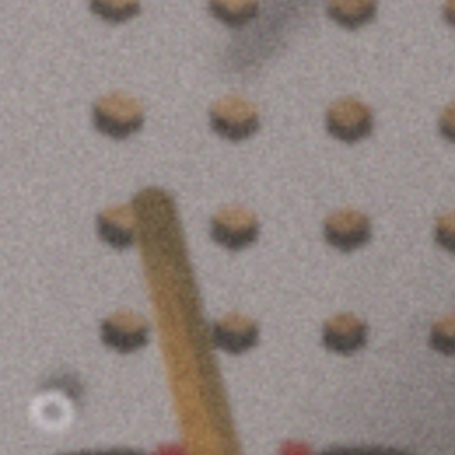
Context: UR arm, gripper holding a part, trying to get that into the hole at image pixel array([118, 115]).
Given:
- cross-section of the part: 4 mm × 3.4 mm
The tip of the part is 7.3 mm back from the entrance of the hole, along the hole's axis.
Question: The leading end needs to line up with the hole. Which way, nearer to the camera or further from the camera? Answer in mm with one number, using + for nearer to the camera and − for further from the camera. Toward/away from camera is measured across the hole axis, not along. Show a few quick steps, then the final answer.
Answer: Leading end at (151,205), hole at (118,115)
Gap along the axis ≈ 7.3 mm
Pushed straight in, it lands at (156,167)
Its miss has a component of 44.6 px further from the camera
Scale that way ≈ 11.31 px/mm
Offset = 44.6 / 11.31 = 3.9 mm
So: 3.9
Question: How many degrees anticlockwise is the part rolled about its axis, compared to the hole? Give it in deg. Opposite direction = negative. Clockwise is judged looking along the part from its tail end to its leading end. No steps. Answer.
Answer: 2
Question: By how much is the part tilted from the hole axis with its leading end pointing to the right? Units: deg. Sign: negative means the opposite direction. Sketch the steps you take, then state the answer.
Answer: Leading end at (151,205)
30 mm back along its center line: (197,393)
If it were straight, that would be at (124,394)
The difference has a component of 72.3 px to the right
At about 15.13 px/mm, that's 72.3 / 15.13 = 4.8 mm
Its tail end leans asin(4.8 / 30) = 9° that way, so its leading end points to the left
So: -9
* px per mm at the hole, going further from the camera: 11.4
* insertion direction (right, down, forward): [-0.10, -0.46, 0.88]
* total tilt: 9°
